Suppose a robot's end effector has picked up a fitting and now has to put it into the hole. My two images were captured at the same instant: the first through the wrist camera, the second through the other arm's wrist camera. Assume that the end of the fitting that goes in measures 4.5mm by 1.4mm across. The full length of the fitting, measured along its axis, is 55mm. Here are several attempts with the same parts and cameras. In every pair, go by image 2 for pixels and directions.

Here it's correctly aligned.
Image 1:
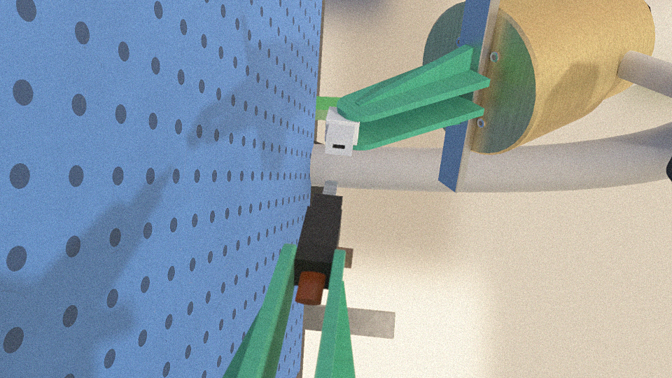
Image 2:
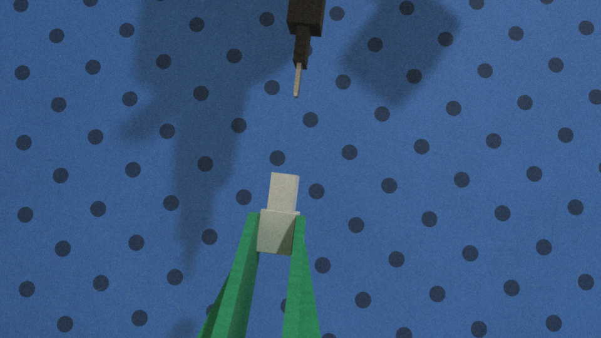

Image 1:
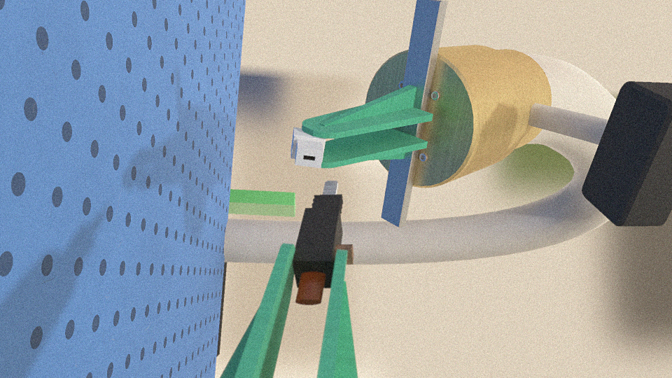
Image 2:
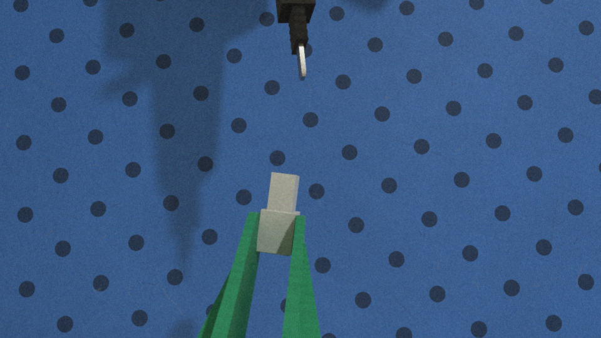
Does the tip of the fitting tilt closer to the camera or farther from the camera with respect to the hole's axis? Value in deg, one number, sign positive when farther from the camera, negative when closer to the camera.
-11
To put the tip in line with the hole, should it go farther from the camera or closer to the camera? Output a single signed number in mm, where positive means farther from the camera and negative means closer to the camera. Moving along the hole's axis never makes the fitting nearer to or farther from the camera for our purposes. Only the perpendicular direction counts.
6.9
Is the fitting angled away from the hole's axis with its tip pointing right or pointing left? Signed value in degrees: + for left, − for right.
-12
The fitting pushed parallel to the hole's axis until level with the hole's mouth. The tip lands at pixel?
(291, 174)

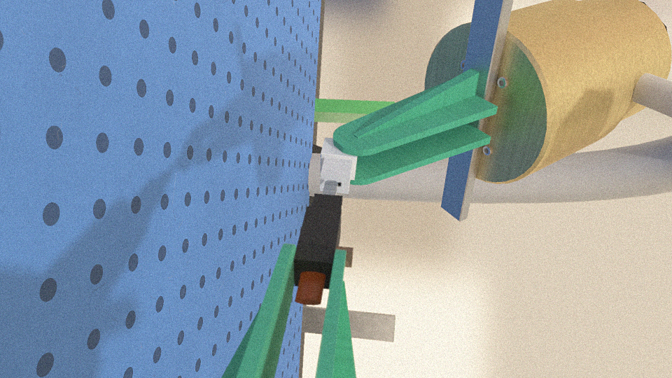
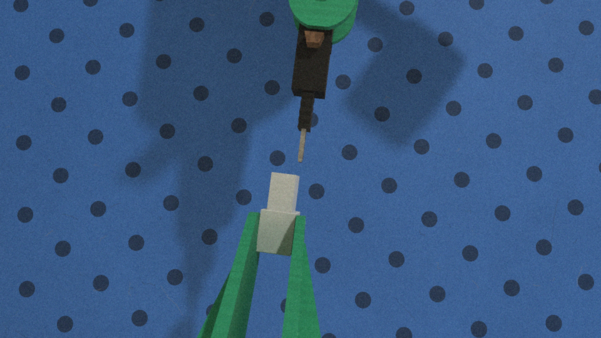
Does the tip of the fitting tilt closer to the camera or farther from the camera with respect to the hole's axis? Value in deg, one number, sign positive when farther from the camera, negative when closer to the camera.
0
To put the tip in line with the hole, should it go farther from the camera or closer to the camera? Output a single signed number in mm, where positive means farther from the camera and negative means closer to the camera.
-0.3
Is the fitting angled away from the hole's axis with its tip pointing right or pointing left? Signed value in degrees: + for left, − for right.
0
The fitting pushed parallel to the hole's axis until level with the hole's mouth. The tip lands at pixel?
(298, 175)

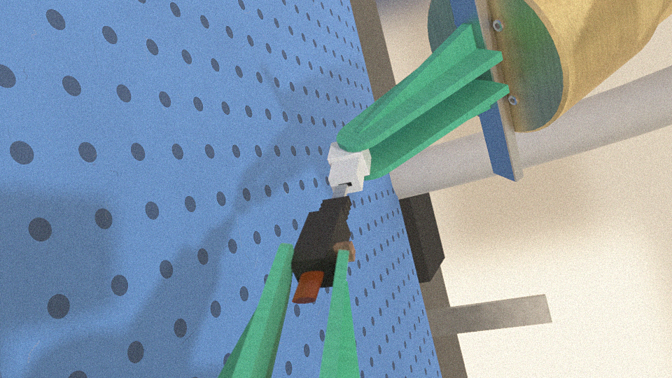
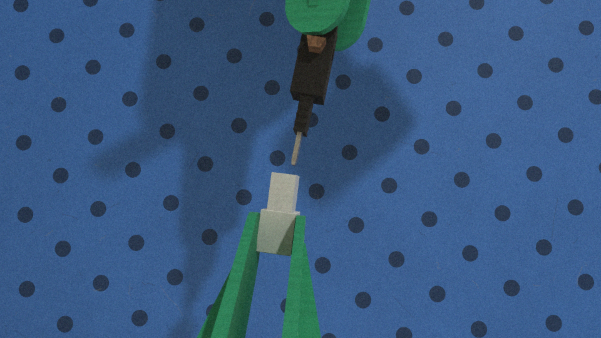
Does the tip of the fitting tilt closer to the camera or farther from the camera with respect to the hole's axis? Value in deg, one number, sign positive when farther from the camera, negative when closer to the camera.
-3
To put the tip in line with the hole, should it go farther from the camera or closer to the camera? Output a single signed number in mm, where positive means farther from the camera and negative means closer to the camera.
0.3
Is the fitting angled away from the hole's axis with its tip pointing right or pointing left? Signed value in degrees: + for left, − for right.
4
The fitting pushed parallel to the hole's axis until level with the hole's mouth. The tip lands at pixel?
(292, 175)
